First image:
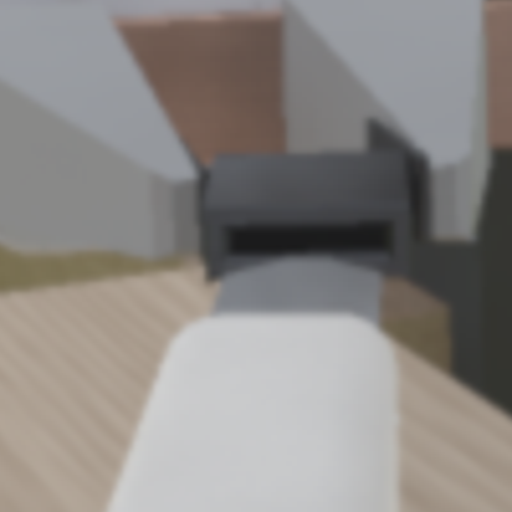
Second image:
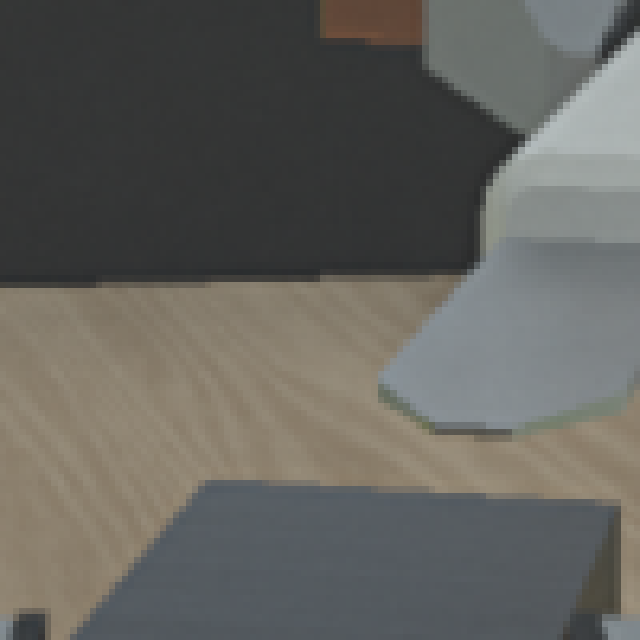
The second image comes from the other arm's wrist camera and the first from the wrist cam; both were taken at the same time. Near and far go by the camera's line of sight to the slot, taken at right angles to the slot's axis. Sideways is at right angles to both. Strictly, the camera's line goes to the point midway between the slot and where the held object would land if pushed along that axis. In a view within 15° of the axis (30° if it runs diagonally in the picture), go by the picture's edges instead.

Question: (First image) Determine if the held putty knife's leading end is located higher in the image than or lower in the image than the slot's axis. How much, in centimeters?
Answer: higher, 0.19 cm

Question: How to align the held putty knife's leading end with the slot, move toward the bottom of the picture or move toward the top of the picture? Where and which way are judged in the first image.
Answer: down

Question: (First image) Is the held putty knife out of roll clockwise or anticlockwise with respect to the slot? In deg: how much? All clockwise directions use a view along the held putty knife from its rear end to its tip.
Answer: 0.0°

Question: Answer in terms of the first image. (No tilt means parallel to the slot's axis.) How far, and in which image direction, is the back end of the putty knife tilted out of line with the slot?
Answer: 1.8° to the left

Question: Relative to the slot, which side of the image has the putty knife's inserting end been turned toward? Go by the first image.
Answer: Right
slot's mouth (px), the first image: (307, 243)
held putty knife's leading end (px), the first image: (305, 262)
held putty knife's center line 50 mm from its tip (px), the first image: (280, 397)
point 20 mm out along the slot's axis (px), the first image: (305, 285)
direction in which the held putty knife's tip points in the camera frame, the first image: [0.04, -0.02, 1.00]
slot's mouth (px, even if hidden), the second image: (412, 564)
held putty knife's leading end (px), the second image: (471, 431)
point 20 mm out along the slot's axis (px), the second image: (477, 457)
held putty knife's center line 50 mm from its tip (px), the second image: (612, 243)
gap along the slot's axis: 1.84 cm
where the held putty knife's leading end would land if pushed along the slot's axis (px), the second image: (411, 527)
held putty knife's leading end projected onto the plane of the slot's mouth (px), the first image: (307, 225)
